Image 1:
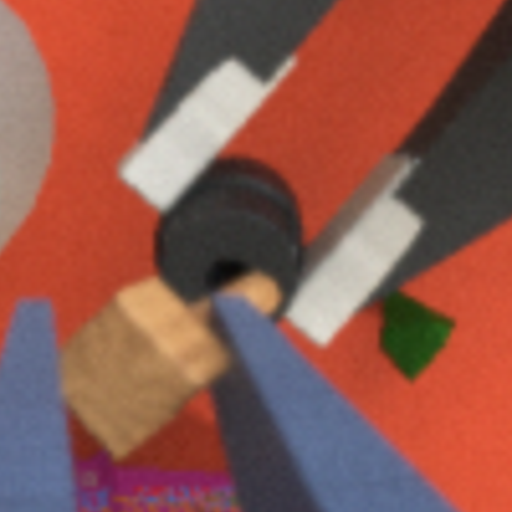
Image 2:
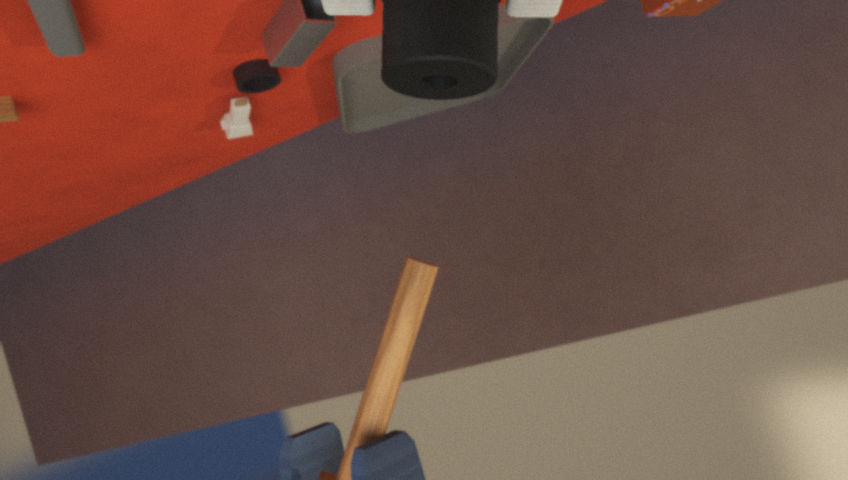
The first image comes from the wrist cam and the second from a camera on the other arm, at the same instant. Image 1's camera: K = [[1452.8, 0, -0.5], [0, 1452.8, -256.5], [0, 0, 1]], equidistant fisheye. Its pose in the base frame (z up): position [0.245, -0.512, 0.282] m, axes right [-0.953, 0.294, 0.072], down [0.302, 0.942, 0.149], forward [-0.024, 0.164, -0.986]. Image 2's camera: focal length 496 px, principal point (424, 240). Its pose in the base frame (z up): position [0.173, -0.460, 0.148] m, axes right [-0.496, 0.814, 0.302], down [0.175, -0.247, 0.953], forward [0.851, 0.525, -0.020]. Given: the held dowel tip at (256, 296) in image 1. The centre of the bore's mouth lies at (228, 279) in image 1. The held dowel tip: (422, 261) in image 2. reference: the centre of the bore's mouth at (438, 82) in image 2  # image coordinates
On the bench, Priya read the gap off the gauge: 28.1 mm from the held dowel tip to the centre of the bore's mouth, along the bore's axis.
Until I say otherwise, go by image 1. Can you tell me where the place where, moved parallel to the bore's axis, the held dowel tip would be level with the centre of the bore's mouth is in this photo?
(254, 232)
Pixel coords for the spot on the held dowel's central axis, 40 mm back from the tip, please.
(137, 365)
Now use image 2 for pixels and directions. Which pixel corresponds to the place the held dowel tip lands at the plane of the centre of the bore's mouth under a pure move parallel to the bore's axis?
(426, 64)
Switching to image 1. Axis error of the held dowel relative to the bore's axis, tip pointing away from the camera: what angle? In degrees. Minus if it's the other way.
9
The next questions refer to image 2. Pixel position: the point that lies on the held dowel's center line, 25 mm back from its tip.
(369, 429)
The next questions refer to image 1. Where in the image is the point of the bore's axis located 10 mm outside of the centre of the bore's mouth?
(227, 302)
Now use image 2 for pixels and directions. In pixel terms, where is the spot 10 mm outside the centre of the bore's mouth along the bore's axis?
(437, 145)
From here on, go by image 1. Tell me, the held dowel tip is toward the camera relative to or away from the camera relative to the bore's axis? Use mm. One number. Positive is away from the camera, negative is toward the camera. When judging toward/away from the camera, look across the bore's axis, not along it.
-6.2
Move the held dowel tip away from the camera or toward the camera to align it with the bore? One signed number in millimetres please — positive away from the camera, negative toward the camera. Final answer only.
6.2
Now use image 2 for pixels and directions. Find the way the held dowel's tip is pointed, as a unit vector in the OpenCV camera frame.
[0.30, -0.95, -0.03]
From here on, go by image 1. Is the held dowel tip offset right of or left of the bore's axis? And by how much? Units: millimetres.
right, 3.3 mm
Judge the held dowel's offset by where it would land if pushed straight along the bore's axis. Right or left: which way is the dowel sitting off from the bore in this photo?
right
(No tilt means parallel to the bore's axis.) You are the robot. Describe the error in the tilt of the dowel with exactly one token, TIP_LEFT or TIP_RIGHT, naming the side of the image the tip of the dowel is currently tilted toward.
TIP_RIGHT
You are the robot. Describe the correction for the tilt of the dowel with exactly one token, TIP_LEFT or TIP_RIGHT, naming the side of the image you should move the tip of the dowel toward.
TIP_LEFT
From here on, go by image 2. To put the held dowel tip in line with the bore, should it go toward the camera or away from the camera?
away
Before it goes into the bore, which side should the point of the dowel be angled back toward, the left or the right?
It should be angled back toward the left.
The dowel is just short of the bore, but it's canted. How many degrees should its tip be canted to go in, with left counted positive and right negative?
+16°
